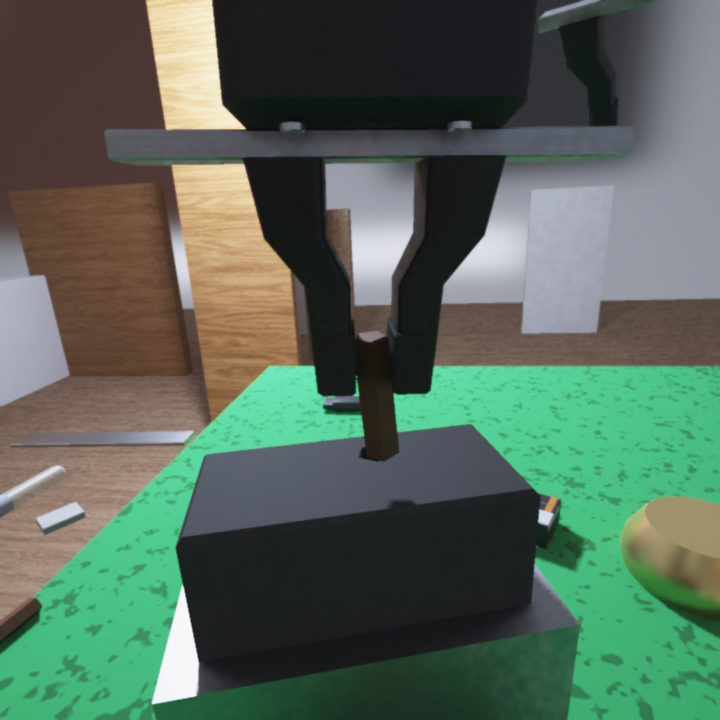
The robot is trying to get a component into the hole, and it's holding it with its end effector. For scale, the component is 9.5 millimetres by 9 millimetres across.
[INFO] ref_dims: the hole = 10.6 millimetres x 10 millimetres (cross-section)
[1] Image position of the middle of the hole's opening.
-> (374, 452)
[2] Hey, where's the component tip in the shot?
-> (382, 453)
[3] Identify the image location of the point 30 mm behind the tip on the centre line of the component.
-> (372, 359)
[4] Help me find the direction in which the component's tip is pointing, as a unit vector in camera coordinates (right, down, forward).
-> [0.12, 0.91, 0.41]
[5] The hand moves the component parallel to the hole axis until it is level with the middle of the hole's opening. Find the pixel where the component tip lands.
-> (383, 480)
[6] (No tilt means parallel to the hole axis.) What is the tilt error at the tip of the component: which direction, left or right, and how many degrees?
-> Right, 3.9°
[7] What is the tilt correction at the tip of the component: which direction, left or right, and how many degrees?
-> Left, 3.9°
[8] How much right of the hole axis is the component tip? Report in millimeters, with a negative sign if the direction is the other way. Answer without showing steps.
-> 2.6
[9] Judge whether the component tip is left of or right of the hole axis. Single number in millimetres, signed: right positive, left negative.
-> 2.6
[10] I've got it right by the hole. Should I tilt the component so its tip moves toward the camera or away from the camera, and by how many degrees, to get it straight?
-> Tip toward the camera, 6.2°
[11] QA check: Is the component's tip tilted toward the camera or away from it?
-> The tip is tilted 6.2° away from the camera.
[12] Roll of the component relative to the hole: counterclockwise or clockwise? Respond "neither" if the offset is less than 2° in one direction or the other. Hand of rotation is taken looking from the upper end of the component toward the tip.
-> clockwise
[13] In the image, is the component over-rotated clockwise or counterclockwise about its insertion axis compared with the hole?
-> clockwise
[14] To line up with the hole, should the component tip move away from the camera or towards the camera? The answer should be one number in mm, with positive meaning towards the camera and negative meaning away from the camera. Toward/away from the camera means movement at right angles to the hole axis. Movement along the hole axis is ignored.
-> -17.4
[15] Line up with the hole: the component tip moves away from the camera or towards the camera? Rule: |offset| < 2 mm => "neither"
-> away
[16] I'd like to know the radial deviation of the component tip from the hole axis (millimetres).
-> 17.6 mm
